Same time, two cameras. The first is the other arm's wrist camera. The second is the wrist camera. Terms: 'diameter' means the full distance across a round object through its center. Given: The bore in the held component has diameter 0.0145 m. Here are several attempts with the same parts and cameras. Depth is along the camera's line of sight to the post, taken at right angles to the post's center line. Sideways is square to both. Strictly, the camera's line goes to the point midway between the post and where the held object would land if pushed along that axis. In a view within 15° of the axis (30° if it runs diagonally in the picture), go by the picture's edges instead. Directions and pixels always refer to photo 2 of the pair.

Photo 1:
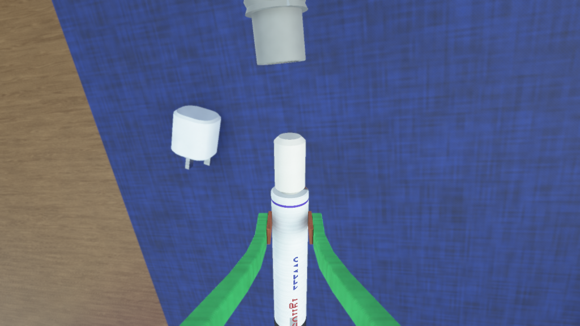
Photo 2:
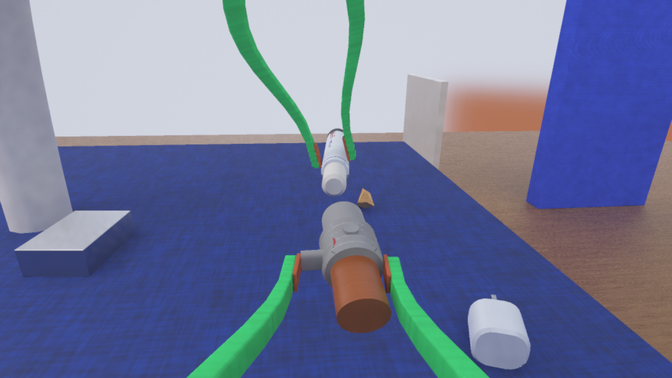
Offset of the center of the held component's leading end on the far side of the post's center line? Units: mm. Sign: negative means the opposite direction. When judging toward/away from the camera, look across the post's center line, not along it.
5.5
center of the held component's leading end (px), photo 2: (342, 219)
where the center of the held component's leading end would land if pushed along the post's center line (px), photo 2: (342, 196)
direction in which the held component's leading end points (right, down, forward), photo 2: [-0.10, -0.45, 0.89]

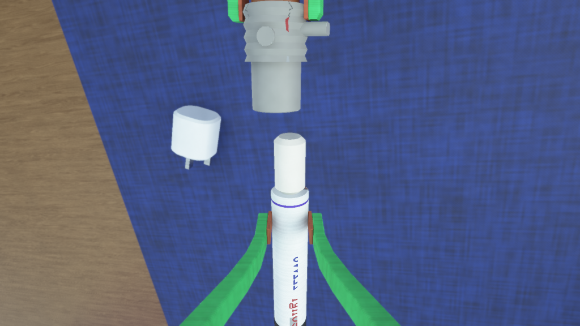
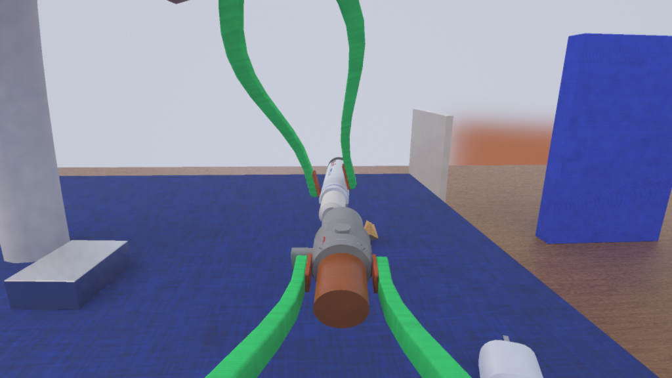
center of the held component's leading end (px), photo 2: (342, 225)
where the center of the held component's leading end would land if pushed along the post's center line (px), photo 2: (342, 217)
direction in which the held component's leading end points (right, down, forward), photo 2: [0.02, -0.36, 0.93]

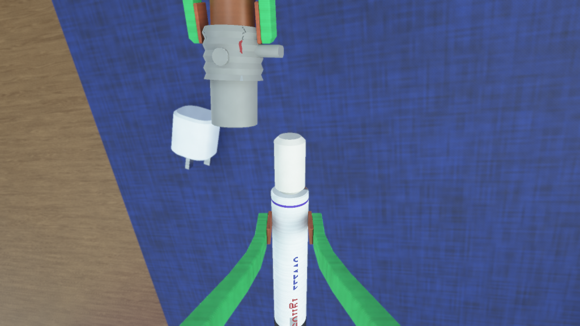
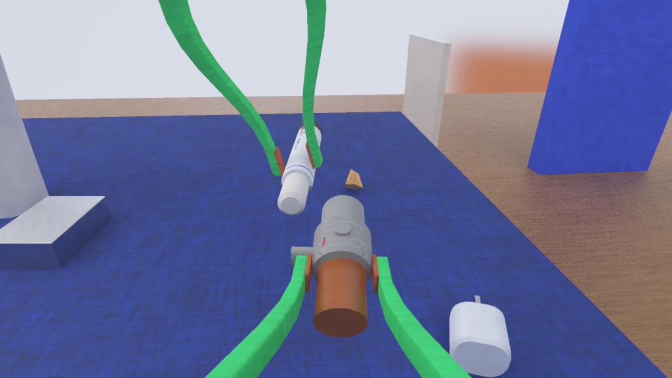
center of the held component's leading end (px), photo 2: (343, 212)
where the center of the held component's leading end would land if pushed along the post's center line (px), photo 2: (343, 208)
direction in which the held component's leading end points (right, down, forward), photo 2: [0.03, -0.55, 0.83]

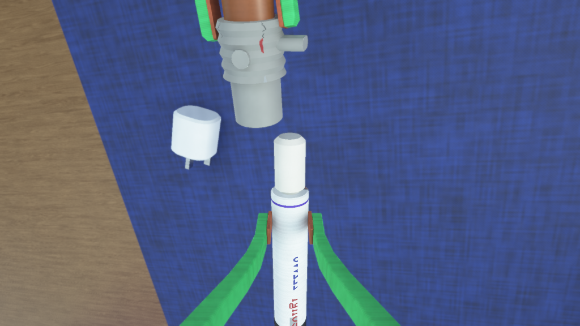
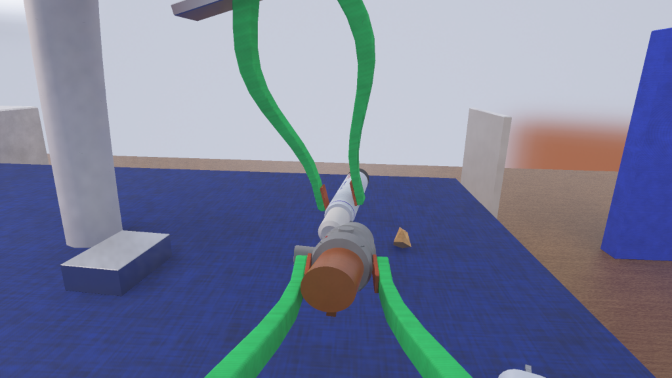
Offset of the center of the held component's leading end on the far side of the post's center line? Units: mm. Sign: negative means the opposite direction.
-4.8
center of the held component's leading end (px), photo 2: (353, 241)
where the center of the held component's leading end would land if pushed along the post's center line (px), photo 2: (355, 236)
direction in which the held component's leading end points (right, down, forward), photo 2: [0.18, -0.11, 0.98]
